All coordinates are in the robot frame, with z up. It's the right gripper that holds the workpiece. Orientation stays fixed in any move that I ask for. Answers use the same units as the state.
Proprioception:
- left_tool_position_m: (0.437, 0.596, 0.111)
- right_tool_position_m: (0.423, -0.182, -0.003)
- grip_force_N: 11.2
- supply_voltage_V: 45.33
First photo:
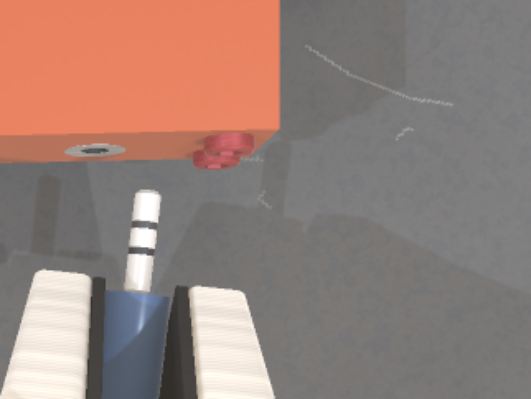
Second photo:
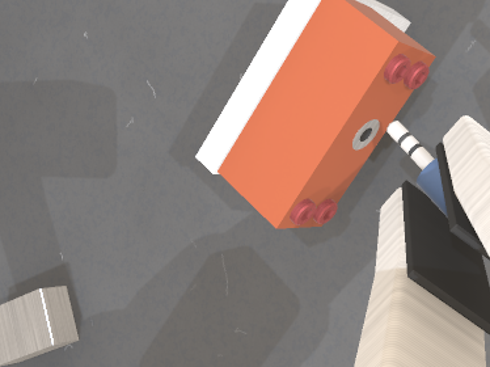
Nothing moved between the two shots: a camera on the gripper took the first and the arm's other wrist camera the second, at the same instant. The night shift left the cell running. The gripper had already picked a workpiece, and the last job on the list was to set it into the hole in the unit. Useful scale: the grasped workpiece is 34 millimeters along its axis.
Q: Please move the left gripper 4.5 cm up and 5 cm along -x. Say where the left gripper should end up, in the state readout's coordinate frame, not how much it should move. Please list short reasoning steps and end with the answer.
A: Now at (0.437, 0.596, 0.111)
Move by (-0.050, 0.000, 0.045)
x: 0.437 - 0.050 = 0.387
y: 0.596 + 0.000 = 0.596
z: 0.111 + 0.045 = 0.156
Final answer: (0.387, 0.596, 0.156)
